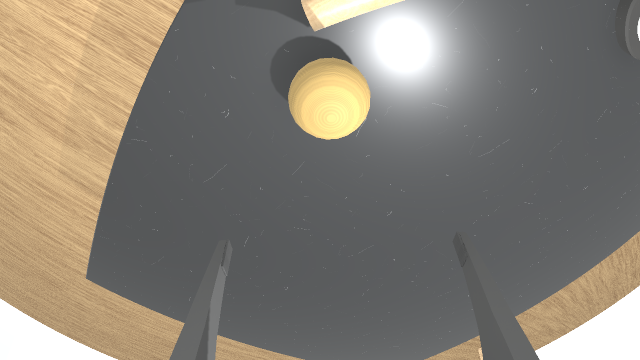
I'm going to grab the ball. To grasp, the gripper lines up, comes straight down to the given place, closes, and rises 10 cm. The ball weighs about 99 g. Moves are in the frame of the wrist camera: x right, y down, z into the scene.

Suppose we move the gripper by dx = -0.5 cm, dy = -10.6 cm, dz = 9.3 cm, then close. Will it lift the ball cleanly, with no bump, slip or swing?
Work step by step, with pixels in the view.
Open fingertips: [258, 82] and [397, 79]
Their height above the table: 4.5 cm
Way in: clear.
The fingers overlap it by 1.8 cm from their tips.
They meet a corner or a slope.
That's too steep for friction to hold.
Answer: No

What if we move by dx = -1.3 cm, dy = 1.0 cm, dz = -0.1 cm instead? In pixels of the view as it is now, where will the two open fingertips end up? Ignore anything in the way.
[206, 263] and [430, 258]

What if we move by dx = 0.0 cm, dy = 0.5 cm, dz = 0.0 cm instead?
[231, 253] and [453, 245]

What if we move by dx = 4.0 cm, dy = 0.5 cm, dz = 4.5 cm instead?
[316, 238] and [482, 229]

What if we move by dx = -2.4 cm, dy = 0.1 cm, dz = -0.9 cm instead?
[178, 247] and [413, 244]
